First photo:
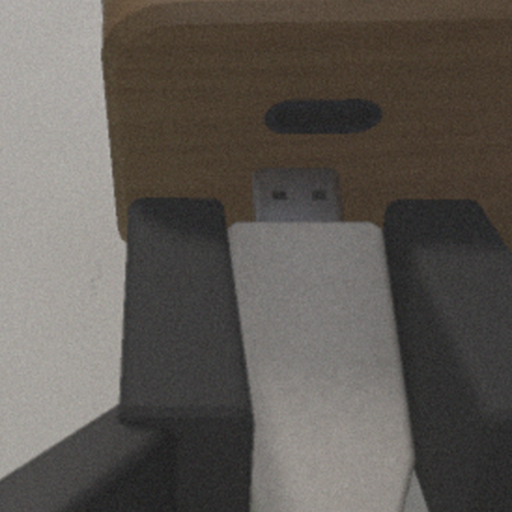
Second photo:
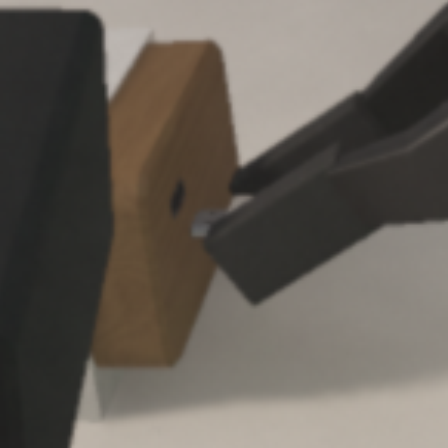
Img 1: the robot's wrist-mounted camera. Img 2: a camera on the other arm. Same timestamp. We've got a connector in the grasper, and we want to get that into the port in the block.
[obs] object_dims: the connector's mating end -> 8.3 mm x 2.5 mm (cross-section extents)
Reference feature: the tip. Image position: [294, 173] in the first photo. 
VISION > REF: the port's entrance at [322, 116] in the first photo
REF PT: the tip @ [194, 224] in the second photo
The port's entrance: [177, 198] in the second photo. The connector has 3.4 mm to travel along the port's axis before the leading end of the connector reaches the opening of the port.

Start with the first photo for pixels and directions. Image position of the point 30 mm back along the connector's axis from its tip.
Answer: [323, 482]
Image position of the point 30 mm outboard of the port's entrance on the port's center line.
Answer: [357, 420]
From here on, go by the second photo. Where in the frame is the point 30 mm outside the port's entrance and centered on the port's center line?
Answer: [327, 194]
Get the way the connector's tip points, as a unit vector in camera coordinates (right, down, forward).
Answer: [-0.98, 0.06, 0.21]
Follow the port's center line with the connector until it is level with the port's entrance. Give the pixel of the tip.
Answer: [177, 224]
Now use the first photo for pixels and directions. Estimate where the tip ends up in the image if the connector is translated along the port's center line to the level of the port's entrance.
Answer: [292, 144]
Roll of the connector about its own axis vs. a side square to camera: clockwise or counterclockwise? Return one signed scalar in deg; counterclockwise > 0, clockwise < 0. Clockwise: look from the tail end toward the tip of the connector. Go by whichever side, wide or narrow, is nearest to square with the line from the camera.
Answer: -9
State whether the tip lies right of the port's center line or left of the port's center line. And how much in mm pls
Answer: Left, 3 mm
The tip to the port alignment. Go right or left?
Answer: Right
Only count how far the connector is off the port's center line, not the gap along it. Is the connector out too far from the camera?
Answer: Yes
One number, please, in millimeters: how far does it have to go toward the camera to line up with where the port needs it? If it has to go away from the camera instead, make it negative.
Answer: +4 mm
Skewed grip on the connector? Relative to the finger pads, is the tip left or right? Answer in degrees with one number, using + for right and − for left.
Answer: 0
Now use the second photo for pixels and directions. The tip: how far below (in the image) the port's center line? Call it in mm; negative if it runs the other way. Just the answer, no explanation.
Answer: 5
